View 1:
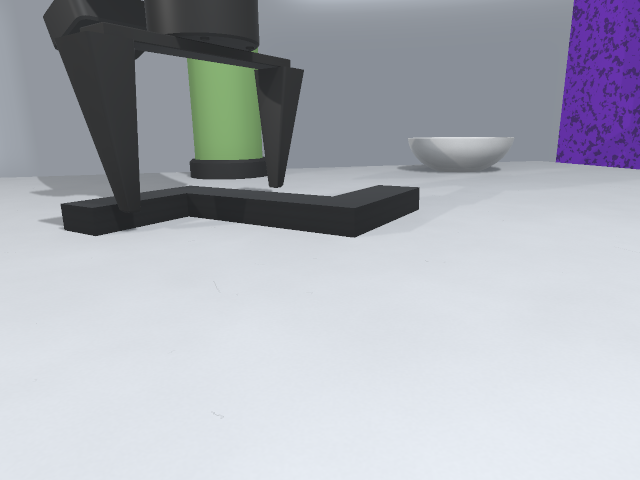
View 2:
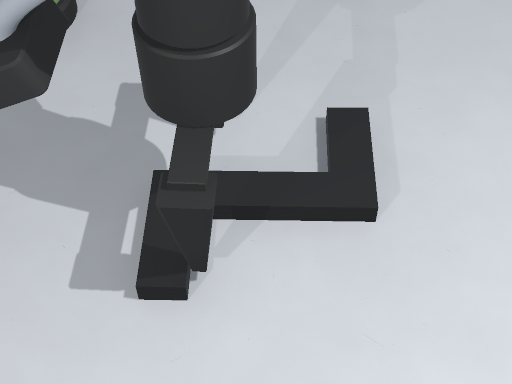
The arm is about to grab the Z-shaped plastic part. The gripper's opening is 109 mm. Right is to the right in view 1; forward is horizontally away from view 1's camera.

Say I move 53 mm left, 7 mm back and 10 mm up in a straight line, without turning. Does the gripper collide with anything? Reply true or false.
true
